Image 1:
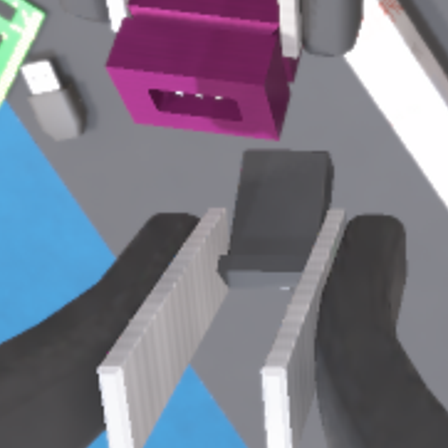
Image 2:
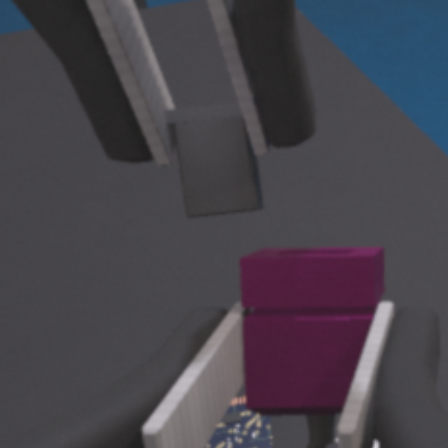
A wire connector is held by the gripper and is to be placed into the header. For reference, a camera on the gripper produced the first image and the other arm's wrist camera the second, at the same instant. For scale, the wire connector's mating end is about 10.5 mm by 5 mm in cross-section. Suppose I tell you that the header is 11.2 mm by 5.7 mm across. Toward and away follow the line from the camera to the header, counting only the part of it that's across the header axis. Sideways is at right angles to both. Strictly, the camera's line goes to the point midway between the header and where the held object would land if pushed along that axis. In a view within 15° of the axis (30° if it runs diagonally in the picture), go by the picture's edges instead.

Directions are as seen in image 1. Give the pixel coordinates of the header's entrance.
(196, 105)
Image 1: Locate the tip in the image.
(289, 158)
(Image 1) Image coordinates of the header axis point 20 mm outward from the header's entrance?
(152, 250)
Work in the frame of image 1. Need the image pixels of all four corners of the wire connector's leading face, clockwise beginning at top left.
(242, 148), (329, 149), (335, 168), (251, 167)
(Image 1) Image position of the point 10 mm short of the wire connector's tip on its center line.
(280, 233)
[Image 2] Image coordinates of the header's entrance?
(315, 252)
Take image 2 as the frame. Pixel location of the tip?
(226, 213)
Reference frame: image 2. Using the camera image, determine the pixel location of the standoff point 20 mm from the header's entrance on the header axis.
(311, 119)
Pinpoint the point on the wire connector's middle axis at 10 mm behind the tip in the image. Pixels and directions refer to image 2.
(216, 147)
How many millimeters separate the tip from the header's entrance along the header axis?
6 mm
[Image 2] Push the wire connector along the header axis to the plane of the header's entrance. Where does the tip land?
(227, 253)
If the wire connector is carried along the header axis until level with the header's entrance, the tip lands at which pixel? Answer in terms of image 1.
(299, 116)
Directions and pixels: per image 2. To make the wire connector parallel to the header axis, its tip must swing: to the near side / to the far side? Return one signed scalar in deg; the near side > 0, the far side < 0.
-1.8
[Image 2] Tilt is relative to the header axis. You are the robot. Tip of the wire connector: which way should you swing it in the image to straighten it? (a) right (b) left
b
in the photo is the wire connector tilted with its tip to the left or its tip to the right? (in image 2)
right
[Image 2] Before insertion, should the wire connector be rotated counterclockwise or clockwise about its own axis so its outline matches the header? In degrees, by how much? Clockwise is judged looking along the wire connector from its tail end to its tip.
3.2° clockwise
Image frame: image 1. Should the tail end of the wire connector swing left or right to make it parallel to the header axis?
Left
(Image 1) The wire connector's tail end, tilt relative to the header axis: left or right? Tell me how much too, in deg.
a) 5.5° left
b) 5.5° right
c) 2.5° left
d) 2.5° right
b
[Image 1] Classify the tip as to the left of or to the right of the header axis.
Right
